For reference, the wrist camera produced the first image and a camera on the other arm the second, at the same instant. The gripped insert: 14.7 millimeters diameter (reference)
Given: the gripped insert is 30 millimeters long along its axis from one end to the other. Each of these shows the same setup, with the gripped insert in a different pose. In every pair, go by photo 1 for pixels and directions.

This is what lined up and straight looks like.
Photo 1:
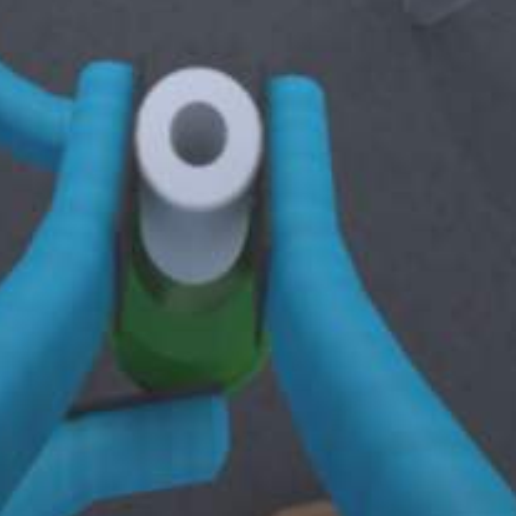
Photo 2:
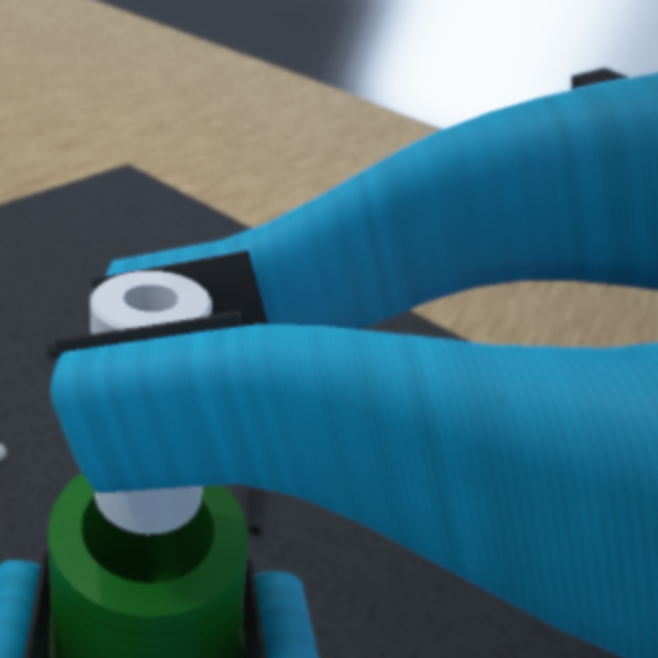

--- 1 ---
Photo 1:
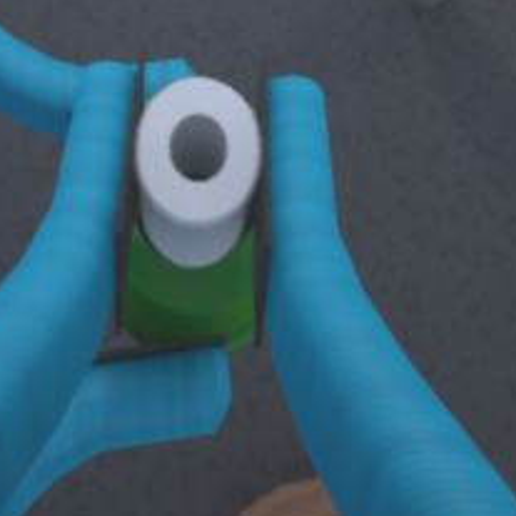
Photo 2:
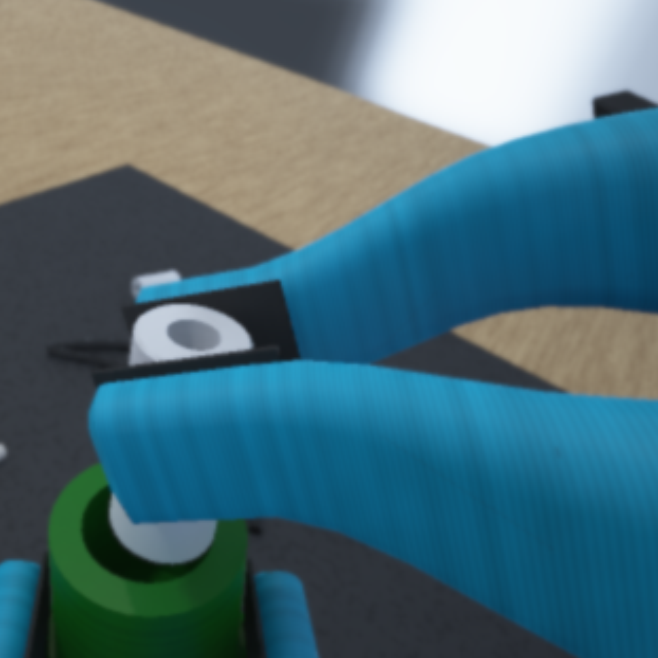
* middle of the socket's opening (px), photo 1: [194, 187]

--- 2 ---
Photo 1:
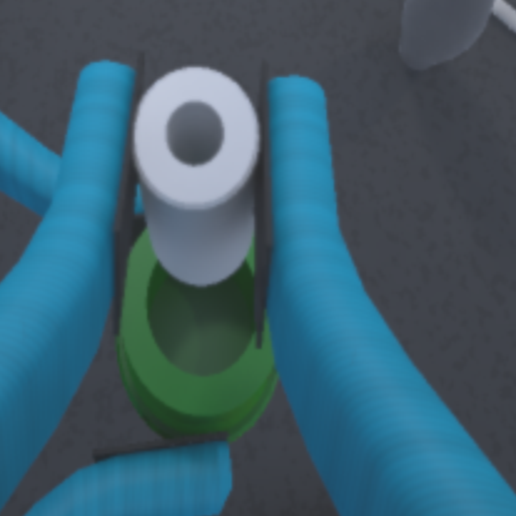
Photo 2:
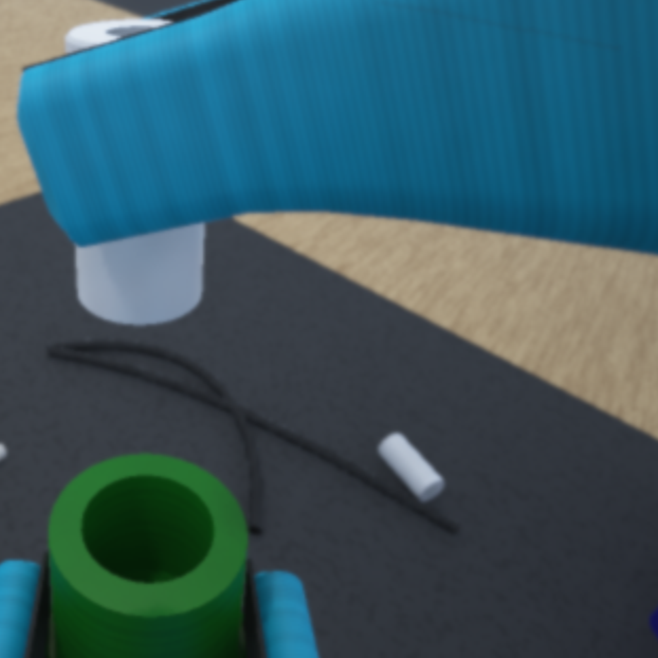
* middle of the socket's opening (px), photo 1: [202, 299]
